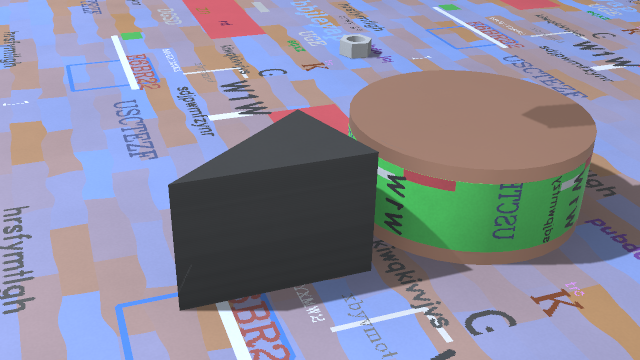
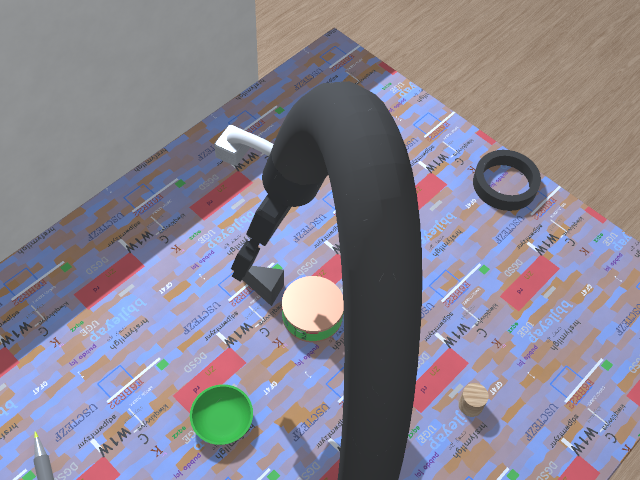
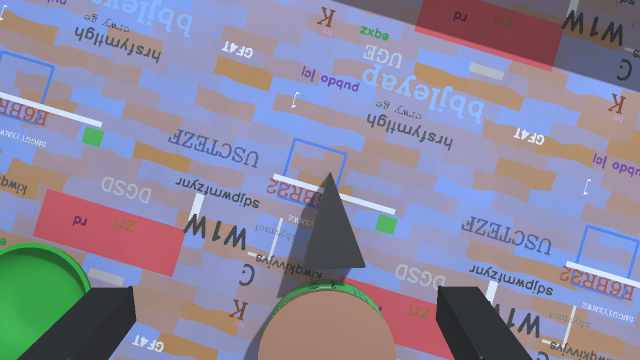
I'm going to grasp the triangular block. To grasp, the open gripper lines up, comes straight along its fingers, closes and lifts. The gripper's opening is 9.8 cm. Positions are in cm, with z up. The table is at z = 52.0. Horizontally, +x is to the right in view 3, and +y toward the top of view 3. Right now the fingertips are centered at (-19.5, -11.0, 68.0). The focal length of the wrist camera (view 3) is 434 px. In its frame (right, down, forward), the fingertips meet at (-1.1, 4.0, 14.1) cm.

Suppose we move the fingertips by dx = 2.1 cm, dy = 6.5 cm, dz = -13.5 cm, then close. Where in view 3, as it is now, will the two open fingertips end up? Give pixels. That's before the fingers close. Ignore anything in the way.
(257, 144) and (410, 144)

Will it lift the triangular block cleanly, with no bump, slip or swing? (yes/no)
no

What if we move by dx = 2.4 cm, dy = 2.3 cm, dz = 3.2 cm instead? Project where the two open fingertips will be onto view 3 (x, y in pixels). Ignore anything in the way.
(179, 245) and (567, 245)

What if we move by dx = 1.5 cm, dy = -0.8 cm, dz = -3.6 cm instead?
(208, 298) and (448, 298)

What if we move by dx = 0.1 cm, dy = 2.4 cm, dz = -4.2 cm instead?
(178, 219) and (411, 219)

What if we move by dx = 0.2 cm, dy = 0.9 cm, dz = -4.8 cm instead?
(185, 252) and (410, 251)

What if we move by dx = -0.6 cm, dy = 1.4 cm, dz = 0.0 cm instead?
(115, 258) and (416, 258)

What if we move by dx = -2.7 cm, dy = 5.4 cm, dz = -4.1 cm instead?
(112, 149) and (345, 149)
